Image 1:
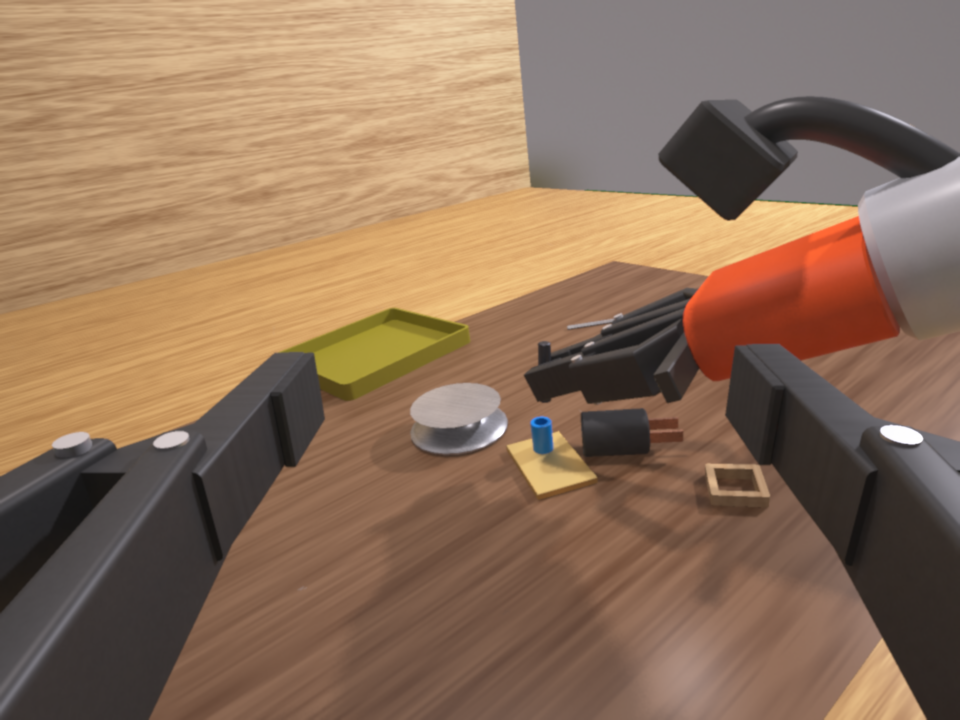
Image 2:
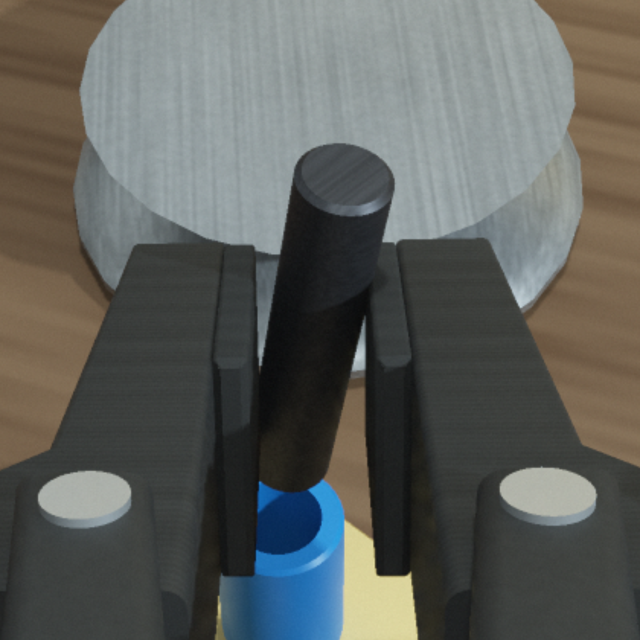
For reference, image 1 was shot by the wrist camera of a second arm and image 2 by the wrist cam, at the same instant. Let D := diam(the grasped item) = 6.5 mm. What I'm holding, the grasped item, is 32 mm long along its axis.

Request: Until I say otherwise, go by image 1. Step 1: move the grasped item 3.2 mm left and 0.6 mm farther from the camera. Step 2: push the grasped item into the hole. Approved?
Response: No. Swing the grasped item's tail end 4° left and 7° closer to the camera, pivoting on its bottom. Then make that move, and guide it straight in.
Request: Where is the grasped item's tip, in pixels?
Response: (545, 401)
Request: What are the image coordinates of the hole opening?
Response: (540, 421)
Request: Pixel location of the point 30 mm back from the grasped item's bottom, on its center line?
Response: (544, 345)
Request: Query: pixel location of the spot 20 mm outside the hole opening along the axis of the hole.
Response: (537, 388)
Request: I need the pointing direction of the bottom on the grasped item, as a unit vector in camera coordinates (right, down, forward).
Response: [0.05, 0.95, 0.30]
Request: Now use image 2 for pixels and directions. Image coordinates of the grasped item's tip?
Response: (287, 460)
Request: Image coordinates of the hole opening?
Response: (277, 516)
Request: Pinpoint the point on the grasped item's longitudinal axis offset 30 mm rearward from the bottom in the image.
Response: (341, 193)
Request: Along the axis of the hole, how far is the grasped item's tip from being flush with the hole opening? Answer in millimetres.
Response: 12.5 mm
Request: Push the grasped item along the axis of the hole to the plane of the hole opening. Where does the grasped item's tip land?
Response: (290, 547)
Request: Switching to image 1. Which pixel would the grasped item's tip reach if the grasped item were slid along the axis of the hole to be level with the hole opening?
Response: (546, 421)
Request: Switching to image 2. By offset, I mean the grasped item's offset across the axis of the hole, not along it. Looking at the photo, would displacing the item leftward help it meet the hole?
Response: Yes
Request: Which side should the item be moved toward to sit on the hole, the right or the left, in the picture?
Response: left
